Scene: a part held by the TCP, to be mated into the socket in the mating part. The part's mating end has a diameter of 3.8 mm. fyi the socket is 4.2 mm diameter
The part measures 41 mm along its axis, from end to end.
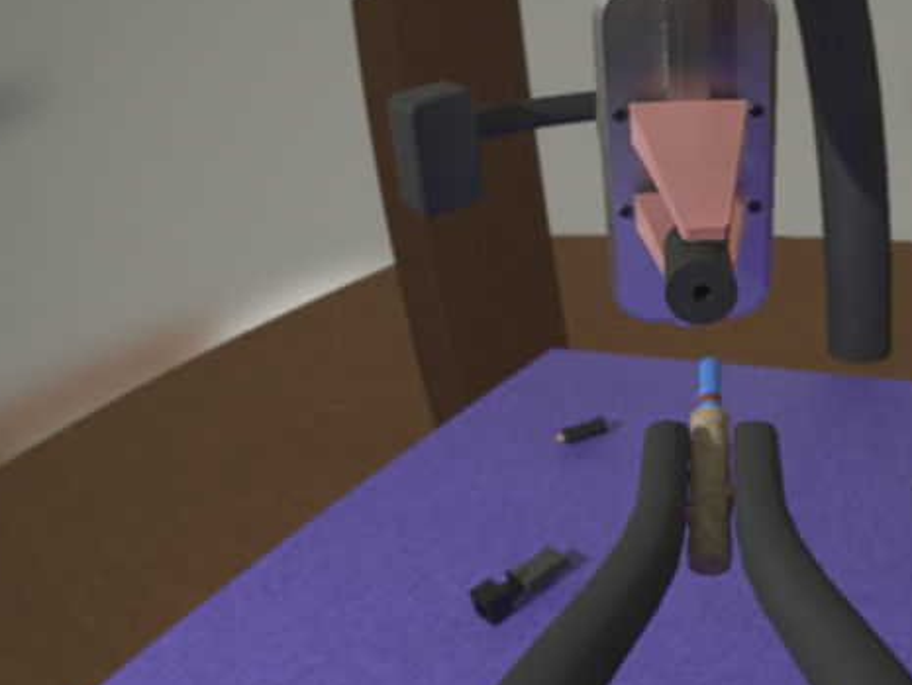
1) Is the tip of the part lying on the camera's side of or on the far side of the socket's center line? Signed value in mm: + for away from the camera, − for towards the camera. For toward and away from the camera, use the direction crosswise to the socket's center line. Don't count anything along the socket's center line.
0

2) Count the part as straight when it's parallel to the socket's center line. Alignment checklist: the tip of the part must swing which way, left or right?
left

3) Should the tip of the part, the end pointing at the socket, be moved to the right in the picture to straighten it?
No

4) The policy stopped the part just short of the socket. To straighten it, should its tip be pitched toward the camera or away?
Its tip should be pitched away from the camera.

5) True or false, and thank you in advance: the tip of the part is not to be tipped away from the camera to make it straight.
False
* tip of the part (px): (710, 365)
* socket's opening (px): (701, 293)
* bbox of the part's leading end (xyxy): [700, 357, 721, 373]
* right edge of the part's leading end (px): (721, 364)
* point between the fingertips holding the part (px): (711, 438)
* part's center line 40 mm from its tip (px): (709, 557)
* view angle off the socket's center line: 28°
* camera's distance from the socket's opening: 15.2 cm
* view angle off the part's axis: 43°

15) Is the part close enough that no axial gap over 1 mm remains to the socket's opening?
no
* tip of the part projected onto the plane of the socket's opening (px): (701, 293)
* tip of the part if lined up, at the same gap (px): (710, 365)
